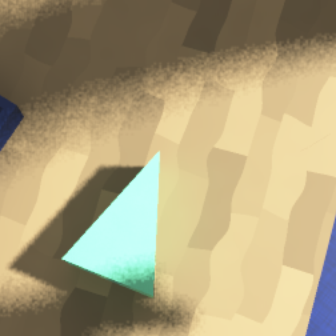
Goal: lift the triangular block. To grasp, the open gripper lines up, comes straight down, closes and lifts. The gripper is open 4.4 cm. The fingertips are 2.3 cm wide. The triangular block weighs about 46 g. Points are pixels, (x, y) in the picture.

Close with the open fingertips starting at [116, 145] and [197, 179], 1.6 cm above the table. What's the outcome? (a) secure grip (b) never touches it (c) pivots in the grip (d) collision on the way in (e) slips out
a
